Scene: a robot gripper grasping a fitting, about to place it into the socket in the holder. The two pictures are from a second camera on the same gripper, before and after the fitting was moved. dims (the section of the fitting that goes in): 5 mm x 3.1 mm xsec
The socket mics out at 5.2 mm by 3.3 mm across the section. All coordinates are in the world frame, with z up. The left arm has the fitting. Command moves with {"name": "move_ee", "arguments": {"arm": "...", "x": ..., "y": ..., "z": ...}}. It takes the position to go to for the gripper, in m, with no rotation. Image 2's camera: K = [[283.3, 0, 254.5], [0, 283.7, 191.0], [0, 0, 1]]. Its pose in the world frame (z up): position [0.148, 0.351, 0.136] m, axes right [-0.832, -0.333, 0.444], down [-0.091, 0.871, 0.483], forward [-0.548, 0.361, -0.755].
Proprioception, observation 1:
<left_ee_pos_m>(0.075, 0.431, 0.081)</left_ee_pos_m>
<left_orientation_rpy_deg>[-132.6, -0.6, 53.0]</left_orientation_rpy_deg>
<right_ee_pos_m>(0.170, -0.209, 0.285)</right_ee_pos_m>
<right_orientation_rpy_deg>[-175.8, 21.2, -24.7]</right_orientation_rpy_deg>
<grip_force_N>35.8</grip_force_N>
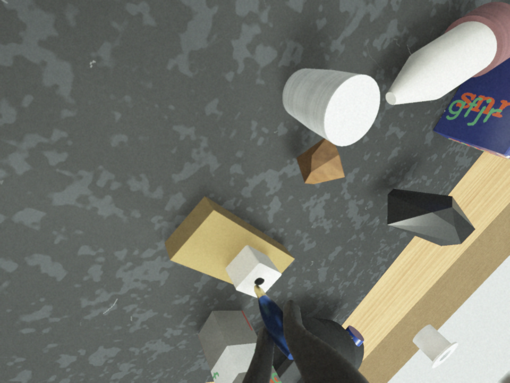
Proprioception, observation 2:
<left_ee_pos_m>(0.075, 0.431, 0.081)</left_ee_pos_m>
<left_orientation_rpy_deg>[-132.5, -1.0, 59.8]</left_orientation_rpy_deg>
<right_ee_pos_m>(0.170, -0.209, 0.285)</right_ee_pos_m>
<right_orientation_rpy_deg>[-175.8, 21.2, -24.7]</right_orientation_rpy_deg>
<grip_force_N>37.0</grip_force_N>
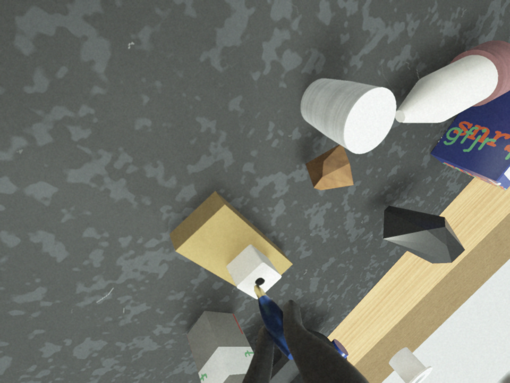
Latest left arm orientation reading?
[-132.5, -1.0, 59.8]
